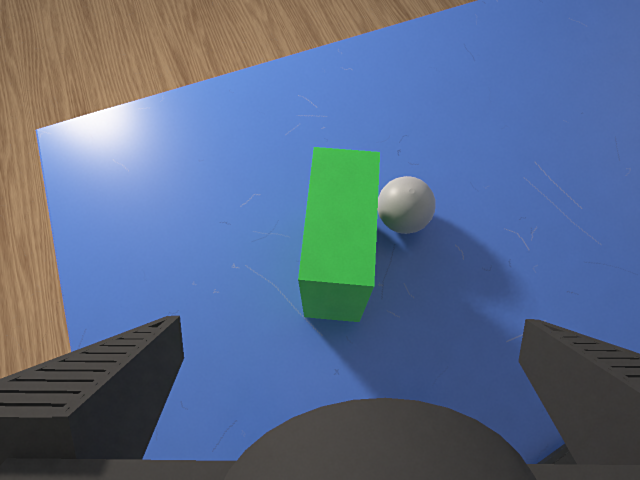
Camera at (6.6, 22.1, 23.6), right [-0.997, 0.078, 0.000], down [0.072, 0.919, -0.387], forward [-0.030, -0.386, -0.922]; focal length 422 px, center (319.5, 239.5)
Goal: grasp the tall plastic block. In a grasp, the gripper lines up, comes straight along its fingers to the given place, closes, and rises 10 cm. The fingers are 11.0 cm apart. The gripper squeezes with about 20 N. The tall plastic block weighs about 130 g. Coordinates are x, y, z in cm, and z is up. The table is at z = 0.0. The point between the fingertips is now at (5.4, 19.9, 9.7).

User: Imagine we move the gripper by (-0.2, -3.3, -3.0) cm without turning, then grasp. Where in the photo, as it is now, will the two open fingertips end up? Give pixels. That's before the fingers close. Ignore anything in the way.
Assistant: (212, 268) and (474, 271)

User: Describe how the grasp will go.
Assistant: It's held firmly, and lifts cleanly.

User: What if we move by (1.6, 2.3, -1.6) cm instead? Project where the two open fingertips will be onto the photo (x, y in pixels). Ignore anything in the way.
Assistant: (145, 418) and (471, 421)

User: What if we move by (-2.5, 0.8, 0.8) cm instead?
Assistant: (254, 351) and (621, 355)

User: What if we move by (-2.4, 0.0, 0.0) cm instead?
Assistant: (256, 331) and (594, 334)

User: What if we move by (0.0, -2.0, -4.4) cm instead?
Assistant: (214, 308) and (465, 311)

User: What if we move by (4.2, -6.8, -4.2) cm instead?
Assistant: (127, 215) and (358, 217)

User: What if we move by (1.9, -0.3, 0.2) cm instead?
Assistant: (121, 331) and (464, 335)
